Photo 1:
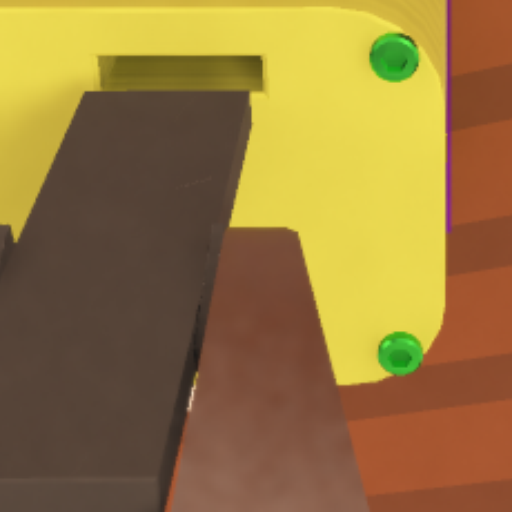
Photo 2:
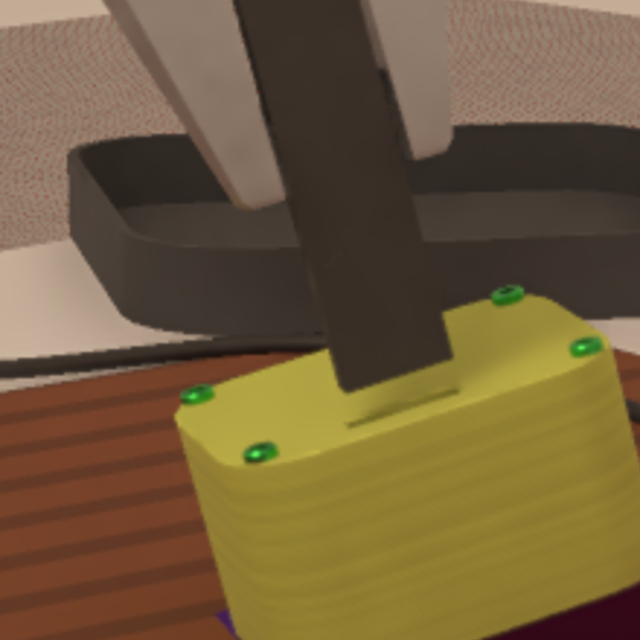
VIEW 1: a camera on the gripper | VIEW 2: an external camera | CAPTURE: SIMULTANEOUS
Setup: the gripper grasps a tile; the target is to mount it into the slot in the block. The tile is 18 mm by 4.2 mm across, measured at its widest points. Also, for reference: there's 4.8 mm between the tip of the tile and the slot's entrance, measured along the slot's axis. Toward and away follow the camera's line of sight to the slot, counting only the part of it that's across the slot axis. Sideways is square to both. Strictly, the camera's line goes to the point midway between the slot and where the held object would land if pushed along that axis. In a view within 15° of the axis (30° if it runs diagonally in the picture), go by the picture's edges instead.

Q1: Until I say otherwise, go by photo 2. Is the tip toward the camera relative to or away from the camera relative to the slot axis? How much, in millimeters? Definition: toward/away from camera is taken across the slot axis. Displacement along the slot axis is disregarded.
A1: Away, 2 mm
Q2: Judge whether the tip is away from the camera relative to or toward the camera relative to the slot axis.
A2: Away
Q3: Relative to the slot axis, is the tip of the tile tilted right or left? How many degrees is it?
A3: Right, 1°
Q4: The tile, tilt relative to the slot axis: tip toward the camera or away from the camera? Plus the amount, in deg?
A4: Away, 1°
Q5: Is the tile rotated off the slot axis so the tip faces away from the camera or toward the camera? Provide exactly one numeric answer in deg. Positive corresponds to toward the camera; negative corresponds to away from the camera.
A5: -1
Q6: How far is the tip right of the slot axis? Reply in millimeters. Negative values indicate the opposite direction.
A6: 0
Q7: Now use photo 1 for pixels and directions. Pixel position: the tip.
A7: [169, 107]
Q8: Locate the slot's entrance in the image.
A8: [180, 76]
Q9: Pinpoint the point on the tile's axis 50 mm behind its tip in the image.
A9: [79, 375]
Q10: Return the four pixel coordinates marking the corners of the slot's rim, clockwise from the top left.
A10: [96, 58], [261, 57], [263, 94], [100, 95]
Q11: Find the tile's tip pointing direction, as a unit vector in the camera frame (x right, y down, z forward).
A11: [0.01, -0.45, 0.89]
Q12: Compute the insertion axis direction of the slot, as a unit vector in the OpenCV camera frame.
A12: [0.02, -0.46, 0.89]
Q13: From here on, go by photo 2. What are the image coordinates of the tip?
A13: [396, 374]
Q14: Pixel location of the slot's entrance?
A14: [403, 405]
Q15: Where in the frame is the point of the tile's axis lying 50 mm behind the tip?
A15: [314, 69]
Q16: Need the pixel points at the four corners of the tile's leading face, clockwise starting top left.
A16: [338, 389], [446, 353], [454, 359], [346, 395]
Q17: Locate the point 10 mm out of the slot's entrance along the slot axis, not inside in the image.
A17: [387, 346]
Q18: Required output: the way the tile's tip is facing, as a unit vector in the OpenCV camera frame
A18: [0.20, 0.92, 0.34]
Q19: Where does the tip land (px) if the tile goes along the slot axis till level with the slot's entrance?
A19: [404, 402]
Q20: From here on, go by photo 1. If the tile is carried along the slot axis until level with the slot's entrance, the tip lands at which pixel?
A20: [175, 87]
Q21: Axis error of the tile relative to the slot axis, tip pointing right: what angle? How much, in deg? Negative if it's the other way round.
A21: 0
